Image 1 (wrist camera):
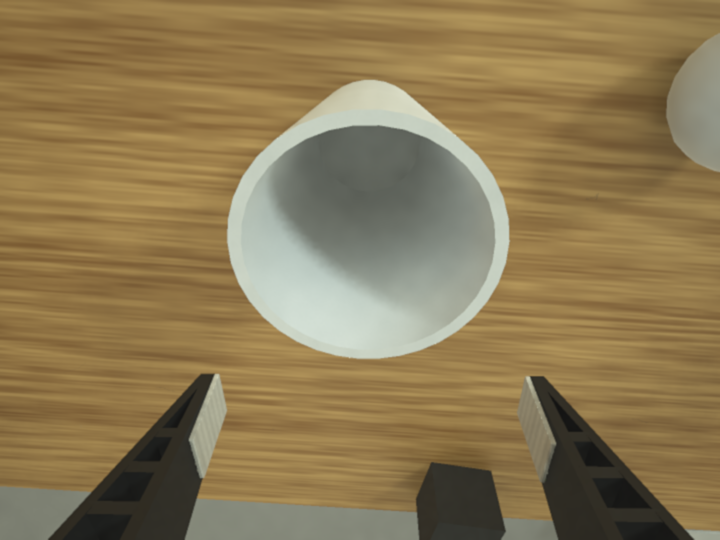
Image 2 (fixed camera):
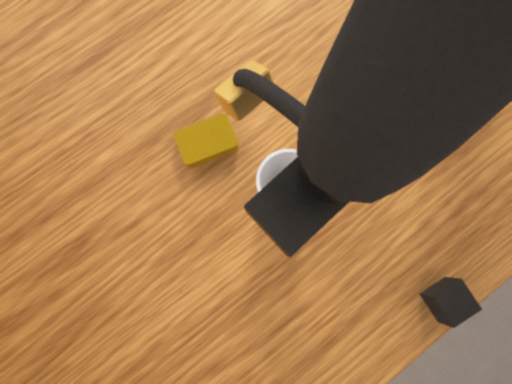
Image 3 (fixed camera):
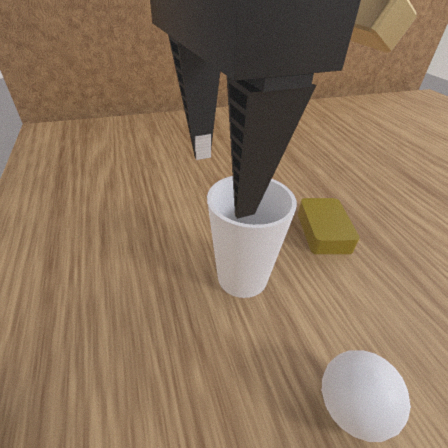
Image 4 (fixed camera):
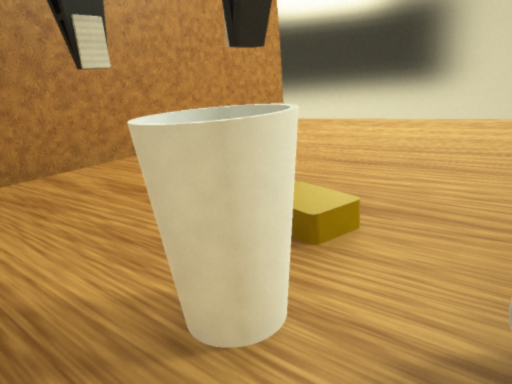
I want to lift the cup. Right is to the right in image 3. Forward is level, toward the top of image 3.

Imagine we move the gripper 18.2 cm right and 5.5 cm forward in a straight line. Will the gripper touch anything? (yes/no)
no
